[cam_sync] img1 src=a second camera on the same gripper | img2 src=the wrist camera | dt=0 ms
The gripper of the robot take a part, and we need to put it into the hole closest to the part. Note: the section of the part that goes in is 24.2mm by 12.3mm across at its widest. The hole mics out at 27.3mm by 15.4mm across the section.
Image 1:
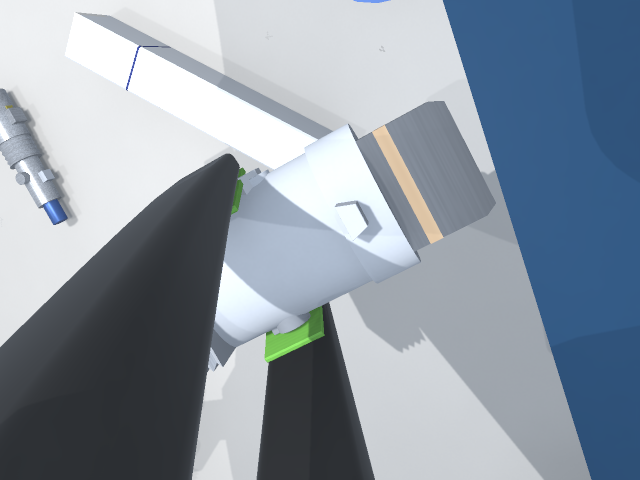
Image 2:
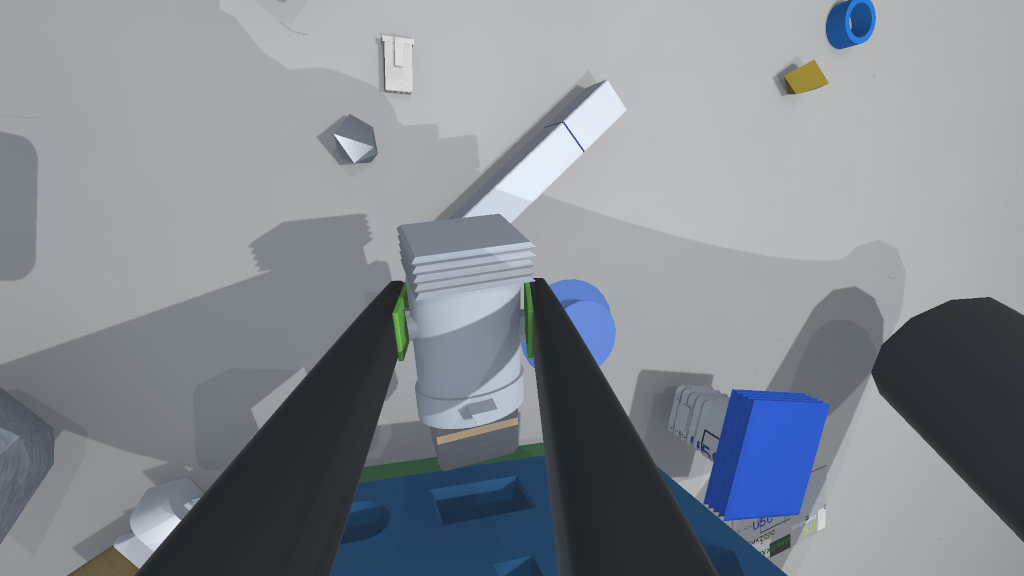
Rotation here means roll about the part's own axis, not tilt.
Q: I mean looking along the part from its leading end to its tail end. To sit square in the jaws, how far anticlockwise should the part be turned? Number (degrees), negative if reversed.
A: +18

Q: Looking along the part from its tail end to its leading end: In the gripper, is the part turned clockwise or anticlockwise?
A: anticlockwise

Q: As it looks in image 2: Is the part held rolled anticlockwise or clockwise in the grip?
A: anticlockwise
